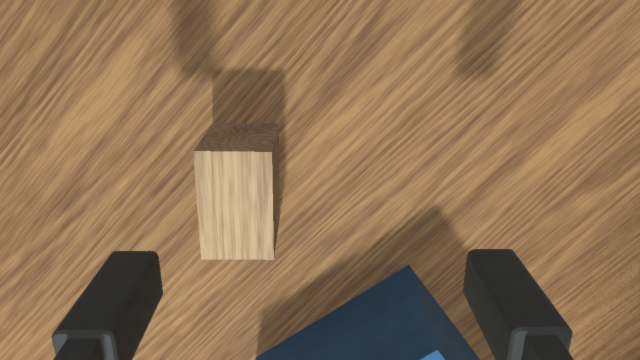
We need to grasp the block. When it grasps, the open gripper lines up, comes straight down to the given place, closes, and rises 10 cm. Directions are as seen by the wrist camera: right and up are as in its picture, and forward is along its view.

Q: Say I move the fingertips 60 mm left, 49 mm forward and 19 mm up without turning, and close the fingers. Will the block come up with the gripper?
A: No

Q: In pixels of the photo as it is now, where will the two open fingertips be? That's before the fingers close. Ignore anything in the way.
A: (27, 191) and (246, 190)
